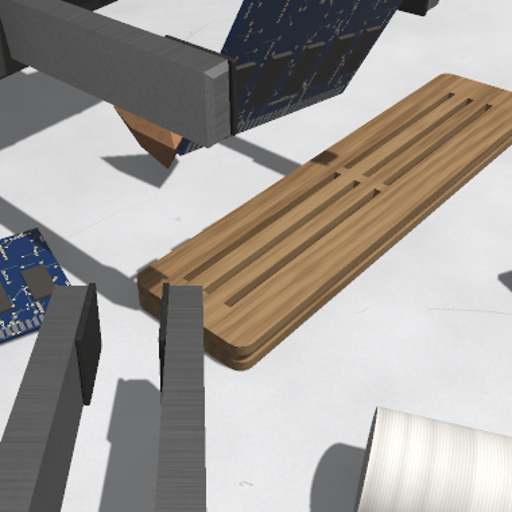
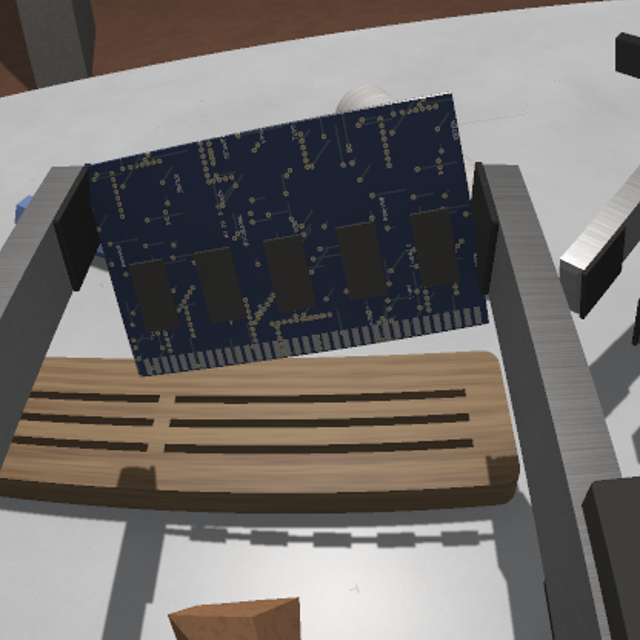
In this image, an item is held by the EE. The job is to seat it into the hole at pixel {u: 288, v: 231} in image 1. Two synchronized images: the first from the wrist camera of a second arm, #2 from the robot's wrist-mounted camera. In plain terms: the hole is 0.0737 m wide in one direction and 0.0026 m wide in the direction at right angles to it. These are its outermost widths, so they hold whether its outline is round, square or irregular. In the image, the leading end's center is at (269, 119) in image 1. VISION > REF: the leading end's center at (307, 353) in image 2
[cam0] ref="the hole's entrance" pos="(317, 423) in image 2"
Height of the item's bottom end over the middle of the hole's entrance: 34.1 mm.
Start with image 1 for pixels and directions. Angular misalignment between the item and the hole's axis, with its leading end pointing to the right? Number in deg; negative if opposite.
-24

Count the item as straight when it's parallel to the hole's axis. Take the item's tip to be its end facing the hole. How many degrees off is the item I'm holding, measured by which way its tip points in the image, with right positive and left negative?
-24°

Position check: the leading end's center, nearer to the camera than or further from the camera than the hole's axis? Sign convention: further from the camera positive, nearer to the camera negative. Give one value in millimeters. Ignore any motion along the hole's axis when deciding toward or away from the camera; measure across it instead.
4.4

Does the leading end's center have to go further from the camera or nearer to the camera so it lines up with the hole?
nearer

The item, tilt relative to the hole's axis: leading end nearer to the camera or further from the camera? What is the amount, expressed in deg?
7 degrees further

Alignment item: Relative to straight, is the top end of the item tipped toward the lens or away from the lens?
The top end is tipped 7° toward the lens.
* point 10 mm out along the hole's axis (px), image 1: (291, 204)
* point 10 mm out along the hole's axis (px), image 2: (313, 397)
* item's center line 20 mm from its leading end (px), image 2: (285, 258)
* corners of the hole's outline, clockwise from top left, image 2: (172, 418), (466, 413), (467, 421), (170, 427)
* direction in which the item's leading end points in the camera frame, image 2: [0.19, 0.96, 0.19]
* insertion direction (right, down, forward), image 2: [0.04, 0.82, 0.57]
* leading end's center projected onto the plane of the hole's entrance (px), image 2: (320, 452)
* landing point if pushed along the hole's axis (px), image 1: (264, 221)
